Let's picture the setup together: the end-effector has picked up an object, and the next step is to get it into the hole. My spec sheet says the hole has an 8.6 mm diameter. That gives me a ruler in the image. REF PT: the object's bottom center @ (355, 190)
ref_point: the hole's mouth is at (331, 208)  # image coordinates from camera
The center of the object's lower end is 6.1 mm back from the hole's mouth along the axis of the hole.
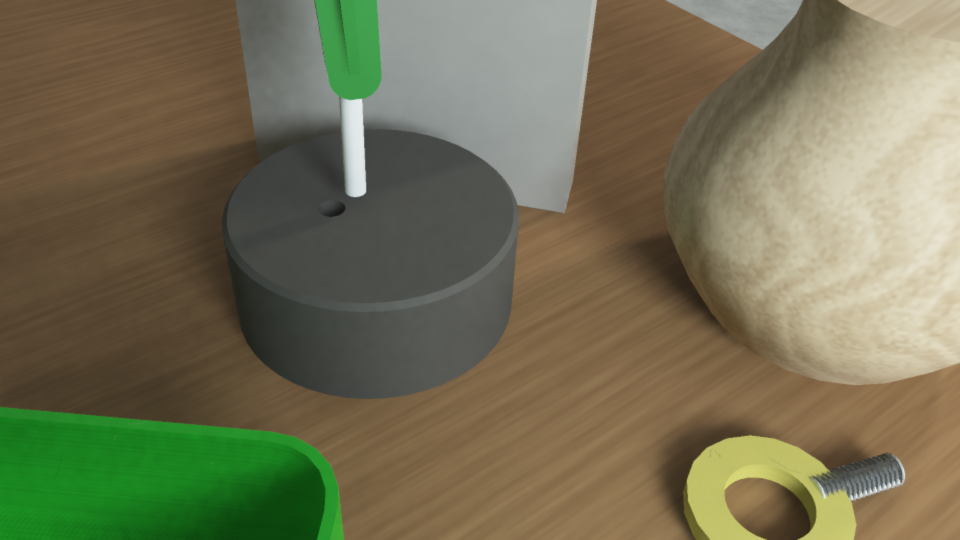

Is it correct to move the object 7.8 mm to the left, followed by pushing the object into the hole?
Yes. It's already straight, so go ahead.
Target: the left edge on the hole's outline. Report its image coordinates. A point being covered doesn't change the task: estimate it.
(317, 209)
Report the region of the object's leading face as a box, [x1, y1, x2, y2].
[345, 184, 366, 196]
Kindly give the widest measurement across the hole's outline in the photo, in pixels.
28
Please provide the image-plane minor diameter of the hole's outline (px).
16
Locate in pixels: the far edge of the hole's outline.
(331, 200)
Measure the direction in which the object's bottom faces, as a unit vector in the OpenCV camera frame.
[-0.05, 0.76, 0.65]
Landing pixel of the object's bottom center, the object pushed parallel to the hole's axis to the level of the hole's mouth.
(356, 206)
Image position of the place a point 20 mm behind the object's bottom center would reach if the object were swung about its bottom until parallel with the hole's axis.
(352, 136)
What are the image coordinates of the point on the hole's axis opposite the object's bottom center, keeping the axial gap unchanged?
(330, 192)
